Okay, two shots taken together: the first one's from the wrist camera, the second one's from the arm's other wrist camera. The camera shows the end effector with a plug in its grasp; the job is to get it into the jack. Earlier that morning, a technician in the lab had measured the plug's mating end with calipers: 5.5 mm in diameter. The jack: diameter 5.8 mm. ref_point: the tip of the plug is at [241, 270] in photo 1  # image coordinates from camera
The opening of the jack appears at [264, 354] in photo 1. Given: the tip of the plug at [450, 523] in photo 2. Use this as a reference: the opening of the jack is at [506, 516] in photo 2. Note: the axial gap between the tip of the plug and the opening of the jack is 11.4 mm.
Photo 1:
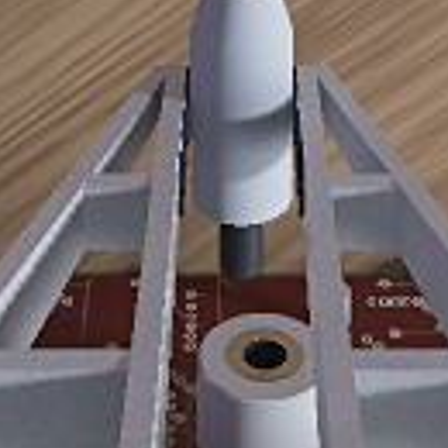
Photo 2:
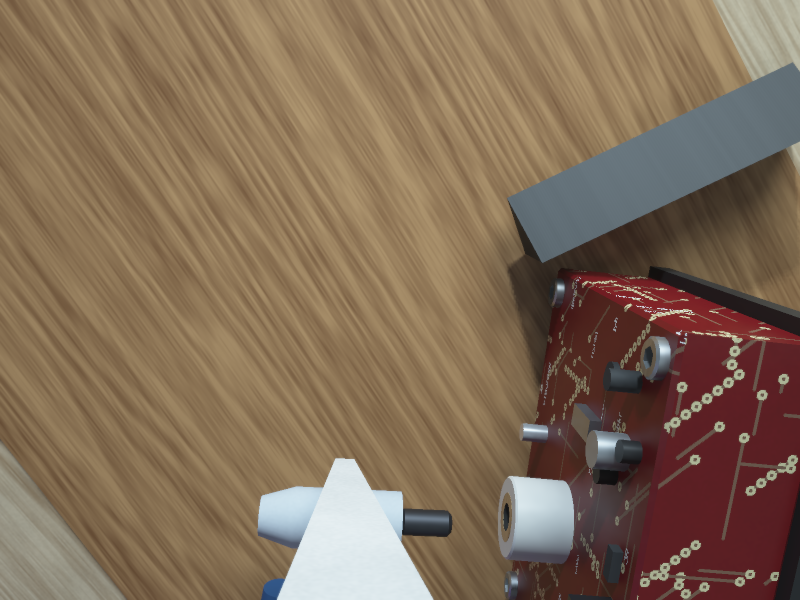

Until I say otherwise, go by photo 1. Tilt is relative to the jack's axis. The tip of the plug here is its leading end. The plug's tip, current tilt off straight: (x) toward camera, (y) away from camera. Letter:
y
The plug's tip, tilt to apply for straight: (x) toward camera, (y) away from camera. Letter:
x
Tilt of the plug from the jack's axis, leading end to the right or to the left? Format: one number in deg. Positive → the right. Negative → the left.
1
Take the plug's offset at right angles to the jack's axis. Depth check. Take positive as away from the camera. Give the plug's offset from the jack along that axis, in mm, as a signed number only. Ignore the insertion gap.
+1.1
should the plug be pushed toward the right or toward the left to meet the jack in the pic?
toward the right
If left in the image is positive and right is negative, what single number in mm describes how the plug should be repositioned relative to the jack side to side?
-3.3 mm
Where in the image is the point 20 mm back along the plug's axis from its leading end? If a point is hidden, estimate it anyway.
[241, 130]
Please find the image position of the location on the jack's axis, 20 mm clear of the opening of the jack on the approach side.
[269, 216]
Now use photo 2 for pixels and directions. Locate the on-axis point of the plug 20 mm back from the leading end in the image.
[357, 519]
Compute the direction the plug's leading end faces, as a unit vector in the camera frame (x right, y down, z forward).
[0.99, 0.07, 0.10]
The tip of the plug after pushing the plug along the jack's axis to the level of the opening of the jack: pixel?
[503, 528]
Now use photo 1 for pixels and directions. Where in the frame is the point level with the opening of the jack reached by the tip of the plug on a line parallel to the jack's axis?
[238, 347]
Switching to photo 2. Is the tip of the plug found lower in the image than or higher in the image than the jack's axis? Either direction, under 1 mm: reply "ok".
lower
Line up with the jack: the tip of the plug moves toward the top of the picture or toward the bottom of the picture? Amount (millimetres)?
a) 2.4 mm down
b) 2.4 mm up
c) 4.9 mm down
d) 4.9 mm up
b
